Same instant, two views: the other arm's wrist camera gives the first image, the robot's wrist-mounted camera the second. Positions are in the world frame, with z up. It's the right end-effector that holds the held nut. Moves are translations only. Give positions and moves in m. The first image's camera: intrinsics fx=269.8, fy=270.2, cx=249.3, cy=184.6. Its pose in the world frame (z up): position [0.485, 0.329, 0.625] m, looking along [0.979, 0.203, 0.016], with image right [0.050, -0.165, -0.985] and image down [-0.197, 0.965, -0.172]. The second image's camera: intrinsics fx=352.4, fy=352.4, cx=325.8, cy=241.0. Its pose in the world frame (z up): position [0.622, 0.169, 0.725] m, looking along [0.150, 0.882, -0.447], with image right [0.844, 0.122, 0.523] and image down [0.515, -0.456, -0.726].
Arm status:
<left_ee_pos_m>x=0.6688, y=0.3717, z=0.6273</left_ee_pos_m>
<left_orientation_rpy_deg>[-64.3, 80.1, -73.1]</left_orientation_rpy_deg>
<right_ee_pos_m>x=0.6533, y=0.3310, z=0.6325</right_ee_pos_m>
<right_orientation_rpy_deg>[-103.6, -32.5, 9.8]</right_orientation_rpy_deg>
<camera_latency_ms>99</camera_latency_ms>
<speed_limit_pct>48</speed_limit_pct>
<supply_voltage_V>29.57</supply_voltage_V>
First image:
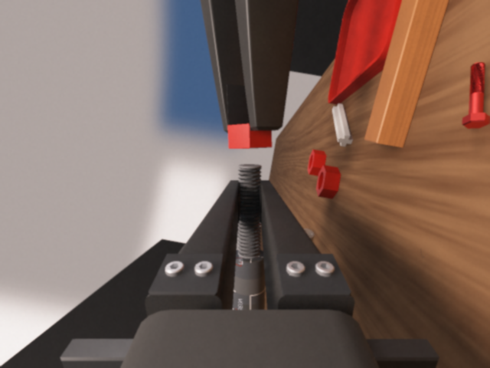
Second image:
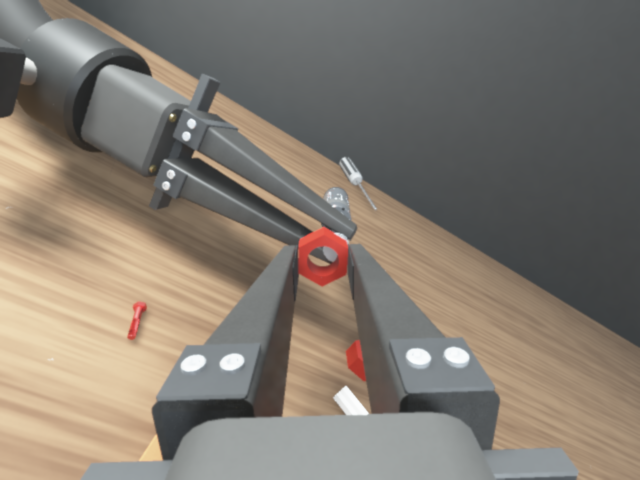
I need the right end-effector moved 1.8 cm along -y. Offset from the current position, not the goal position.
x=0.0000, y=-0.0180, z=0.0000
